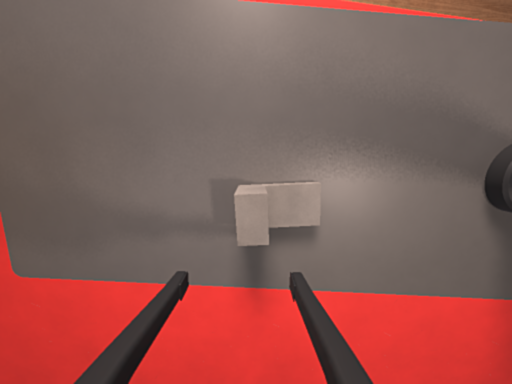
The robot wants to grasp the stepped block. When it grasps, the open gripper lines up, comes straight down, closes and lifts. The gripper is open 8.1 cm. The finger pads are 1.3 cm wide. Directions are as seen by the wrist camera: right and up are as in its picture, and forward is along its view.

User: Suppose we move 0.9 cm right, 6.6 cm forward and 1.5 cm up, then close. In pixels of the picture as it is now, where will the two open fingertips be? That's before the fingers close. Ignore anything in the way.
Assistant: (217, 239) and (287, 240)

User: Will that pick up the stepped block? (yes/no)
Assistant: no

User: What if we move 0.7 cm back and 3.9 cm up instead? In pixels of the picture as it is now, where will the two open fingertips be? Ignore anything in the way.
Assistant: (185, 232) and (291, 233)

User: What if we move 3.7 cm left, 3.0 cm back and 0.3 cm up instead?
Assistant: (113, 295) and (240, 296)
